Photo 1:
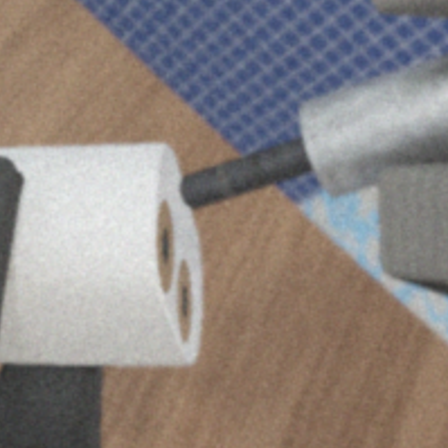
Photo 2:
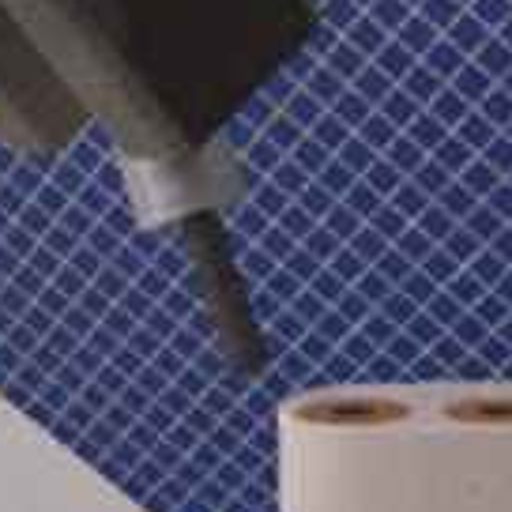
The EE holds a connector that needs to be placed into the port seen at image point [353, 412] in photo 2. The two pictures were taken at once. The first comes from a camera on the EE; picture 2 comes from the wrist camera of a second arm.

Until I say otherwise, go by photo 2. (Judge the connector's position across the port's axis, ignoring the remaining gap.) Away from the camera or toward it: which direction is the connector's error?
Away from the camera.
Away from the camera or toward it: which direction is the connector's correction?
Toward the camera.
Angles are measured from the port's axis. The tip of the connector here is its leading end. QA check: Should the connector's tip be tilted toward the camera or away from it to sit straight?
The tip should be tilted 8° away from the camera.
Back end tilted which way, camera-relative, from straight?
Away from the camera.
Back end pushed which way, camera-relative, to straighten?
Toward the camera.
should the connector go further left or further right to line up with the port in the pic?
further right
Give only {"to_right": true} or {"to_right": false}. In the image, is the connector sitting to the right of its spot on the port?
{"to_right": false}
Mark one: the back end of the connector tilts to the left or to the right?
left
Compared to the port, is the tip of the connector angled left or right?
Right.
